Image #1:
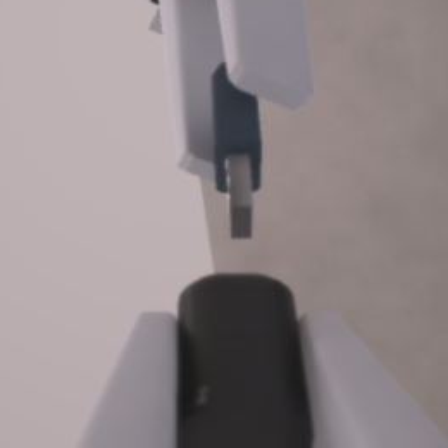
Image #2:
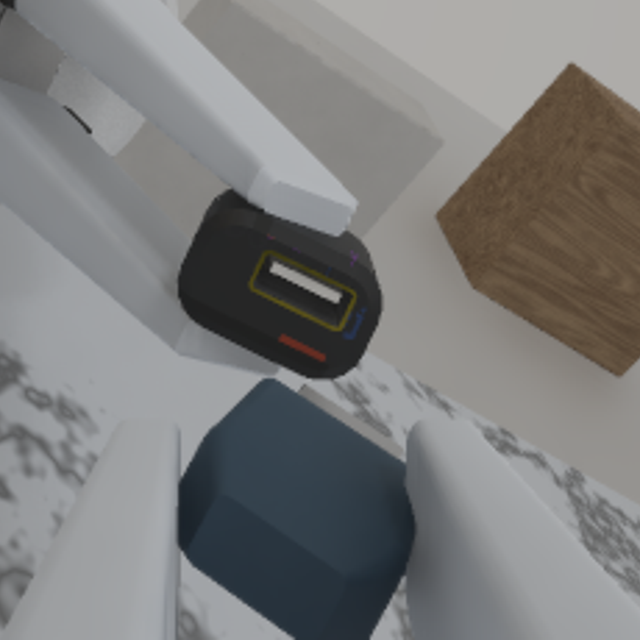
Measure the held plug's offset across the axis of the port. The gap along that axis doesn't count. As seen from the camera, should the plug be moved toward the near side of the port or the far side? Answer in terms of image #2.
near
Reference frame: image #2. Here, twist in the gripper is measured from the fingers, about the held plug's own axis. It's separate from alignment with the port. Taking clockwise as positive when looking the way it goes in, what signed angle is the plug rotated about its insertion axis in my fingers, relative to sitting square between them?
29°
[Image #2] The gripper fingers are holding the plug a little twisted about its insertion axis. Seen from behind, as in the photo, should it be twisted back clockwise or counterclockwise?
Counterclockwise
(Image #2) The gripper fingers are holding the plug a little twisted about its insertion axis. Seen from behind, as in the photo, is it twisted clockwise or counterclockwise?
Clockwise
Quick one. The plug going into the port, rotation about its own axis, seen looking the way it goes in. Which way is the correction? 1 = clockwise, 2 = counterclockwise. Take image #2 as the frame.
2
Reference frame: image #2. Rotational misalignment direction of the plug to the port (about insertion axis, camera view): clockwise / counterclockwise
clockwise
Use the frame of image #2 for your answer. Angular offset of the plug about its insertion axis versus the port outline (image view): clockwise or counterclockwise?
clockwise
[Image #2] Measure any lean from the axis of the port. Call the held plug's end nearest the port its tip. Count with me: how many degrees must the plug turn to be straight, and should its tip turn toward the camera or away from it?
6 degrees, toward the camera.
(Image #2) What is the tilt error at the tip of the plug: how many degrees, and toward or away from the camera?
6° away from the camera
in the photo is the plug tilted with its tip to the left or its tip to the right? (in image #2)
right
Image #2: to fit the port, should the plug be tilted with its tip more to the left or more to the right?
left
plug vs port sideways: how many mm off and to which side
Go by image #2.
3.5 mm, right
